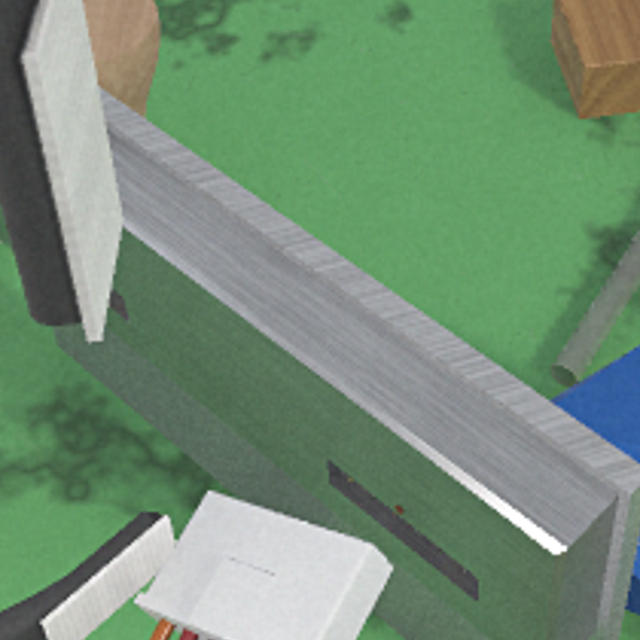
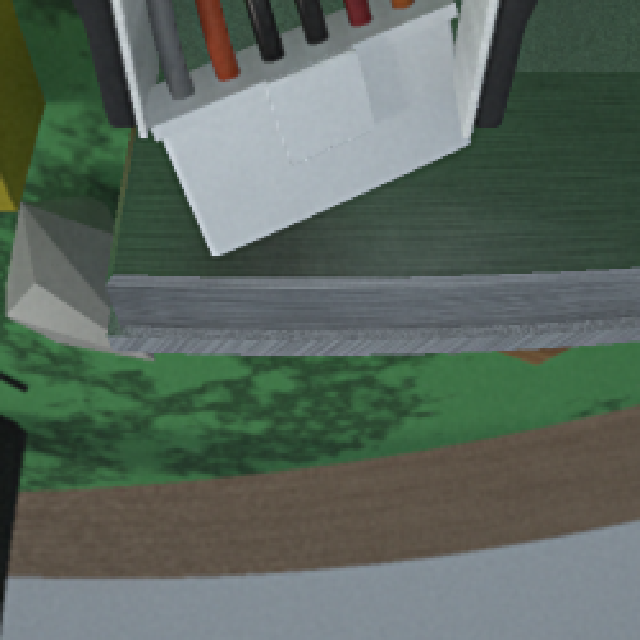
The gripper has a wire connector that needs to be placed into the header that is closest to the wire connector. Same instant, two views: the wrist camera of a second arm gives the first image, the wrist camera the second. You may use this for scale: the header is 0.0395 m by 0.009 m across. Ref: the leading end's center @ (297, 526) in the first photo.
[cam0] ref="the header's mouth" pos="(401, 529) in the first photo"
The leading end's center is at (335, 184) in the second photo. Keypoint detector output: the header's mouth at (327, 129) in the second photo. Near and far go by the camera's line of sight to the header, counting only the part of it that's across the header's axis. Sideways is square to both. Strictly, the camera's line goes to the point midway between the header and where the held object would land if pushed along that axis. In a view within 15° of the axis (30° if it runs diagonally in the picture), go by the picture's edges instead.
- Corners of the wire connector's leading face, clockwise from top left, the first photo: (207, 488), (371, 542), (396, 567), (232, 512)
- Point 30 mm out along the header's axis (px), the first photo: (290, 635)
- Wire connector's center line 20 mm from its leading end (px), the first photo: (237, 632)
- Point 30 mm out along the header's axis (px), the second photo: (330, 6)
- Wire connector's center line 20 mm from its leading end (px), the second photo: (301, 66)
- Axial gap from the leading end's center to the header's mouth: 2.5 cm
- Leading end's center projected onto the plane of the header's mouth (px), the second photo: (331, 276)
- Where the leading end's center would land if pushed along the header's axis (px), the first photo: (397, 435)

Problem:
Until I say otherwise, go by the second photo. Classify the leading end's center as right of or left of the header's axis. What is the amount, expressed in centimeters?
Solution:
Right, 0.2 cm

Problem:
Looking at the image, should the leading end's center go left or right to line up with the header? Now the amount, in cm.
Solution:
Left, 0.2 cm

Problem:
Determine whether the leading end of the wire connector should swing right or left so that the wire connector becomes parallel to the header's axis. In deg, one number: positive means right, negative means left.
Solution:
-14.3

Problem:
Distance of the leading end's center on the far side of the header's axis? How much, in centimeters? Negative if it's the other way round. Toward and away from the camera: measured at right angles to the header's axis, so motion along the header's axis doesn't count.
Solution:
-3.1

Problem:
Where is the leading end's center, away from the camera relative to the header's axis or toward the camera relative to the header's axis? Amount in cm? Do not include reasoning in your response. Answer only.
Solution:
Toward, 3.1 cm

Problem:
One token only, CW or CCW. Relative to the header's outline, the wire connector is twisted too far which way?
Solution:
CCW

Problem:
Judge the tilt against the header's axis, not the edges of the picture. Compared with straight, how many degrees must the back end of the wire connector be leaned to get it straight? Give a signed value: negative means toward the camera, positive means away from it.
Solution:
-11.9°

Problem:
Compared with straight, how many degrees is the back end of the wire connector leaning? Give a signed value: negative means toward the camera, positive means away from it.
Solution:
+11.9°

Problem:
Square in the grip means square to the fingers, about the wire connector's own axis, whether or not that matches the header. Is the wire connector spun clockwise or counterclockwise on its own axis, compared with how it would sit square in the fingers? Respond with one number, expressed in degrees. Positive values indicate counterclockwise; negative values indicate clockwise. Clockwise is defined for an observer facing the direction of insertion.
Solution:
20.5
